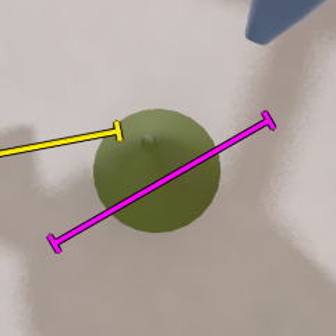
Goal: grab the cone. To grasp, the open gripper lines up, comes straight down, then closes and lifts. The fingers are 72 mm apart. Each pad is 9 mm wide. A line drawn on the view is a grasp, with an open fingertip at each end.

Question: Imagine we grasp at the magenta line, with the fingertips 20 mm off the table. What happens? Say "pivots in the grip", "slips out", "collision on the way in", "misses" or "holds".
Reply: slips out
